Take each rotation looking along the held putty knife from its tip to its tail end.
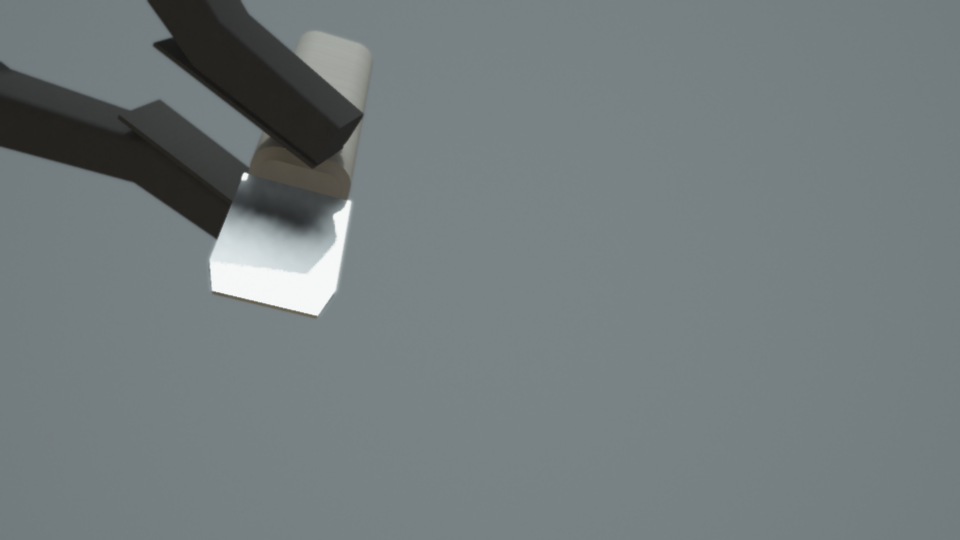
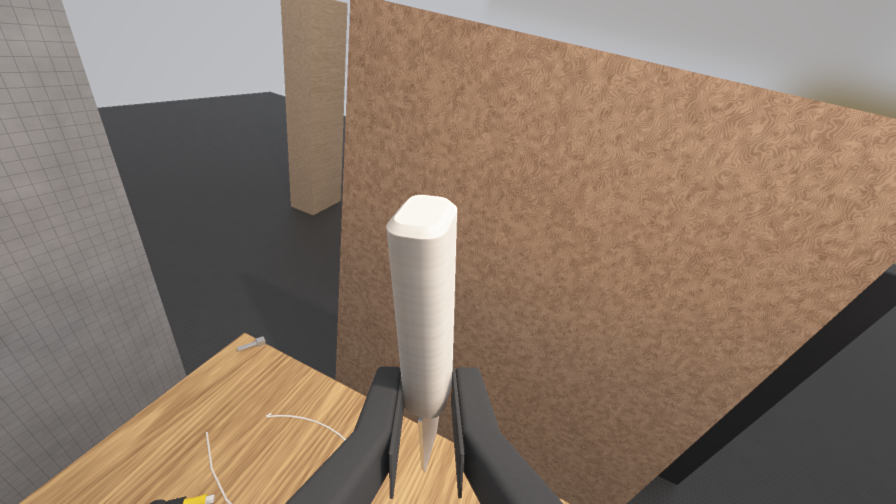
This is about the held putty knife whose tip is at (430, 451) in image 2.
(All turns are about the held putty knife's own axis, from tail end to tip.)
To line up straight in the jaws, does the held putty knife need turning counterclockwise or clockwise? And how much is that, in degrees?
15.4° clockwise
